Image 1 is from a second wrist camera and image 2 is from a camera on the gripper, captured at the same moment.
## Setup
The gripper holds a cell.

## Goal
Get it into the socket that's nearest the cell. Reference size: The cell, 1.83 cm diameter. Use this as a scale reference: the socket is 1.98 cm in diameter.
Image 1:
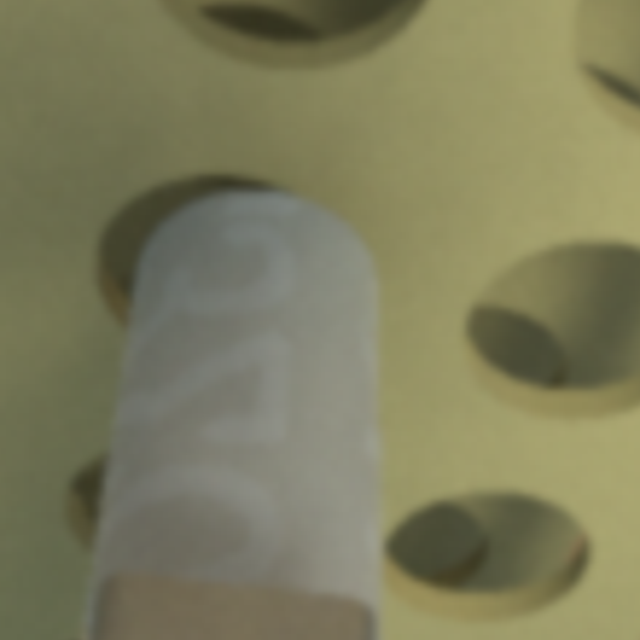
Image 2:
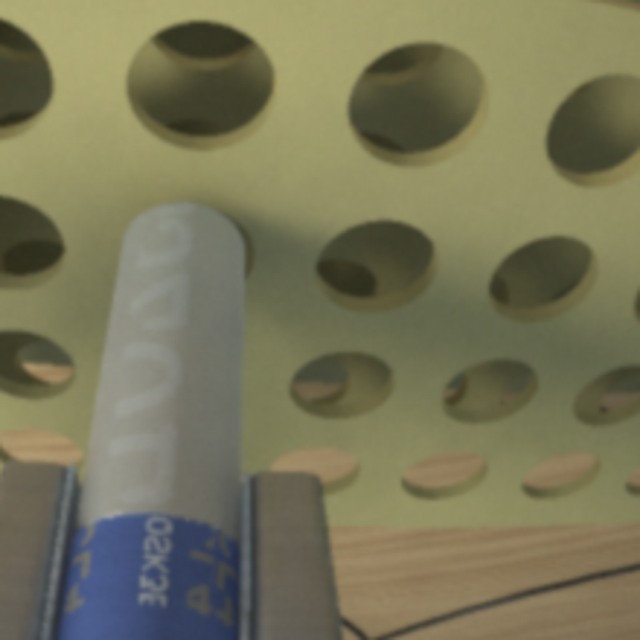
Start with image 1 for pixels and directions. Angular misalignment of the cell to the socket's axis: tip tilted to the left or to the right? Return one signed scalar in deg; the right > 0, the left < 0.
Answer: 0
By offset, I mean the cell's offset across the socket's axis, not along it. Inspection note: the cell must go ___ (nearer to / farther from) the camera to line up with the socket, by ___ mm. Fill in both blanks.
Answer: Farther from, 0.9 mm
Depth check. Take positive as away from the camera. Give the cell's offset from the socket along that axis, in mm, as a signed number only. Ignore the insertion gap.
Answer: -0.9
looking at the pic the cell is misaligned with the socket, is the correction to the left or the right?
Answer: to the left
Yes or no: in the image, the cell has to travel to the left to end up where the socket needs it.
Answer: Yes
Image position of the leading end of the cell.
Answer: (257, 282)
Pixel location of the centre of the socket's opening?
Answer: (222, 276)
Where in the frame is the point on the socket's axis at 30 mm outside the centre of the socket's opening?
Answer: (193, 585)
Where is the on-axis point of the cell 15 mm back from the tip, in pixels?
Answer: (247, 424)
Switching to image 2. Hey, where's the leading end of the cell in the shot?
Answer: (183, 248)
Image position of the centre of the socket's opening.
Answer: (190, 256)
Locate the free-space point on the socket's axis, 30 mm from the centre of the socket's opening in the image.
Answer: (180, 411)
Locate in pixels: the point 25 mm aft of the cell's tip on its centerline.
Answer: (172, 376)
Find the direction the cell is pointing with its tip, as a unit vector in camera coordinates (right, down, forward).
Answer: [0.07, -0.69, 0.72]
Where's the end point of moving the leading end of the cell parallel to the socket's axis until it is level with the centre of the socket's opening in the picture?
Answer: (184, 242)
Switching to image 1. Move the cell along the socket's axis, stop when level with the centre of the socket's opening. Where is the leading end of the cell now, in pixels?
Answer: (258, 270)
